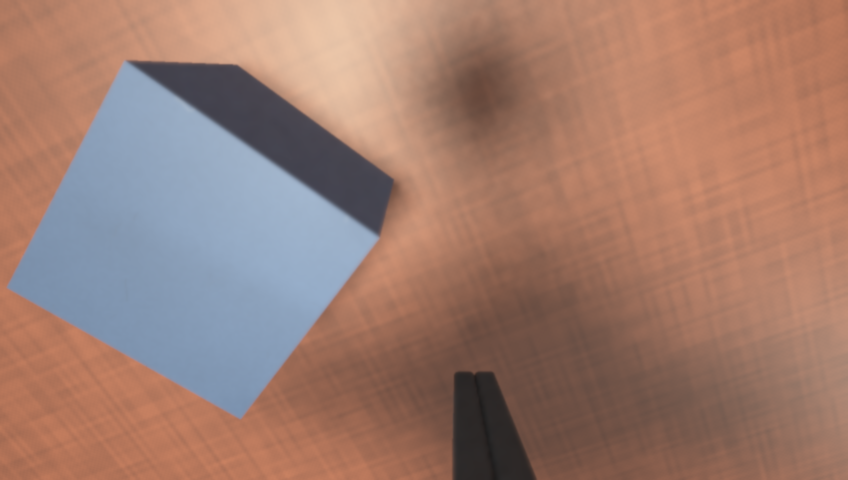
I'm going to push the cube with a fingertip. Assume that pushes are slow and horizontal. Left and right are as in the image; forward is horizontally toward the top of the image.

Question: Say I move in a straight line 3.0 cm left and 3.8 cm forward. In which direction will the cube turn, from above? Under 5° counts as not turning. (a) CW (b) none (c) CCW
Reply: c

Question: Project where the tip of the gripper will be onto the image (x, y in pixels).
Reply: [304, 215]

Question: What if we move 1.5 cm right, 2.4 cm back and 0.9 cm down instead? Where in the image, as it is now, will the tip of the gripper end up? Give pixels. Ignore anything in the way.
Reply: [531, 457]

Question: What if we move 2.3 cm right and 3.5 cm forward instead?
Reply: [611, 229]

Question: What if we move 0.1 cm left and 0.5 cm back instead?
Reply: [465, 419]
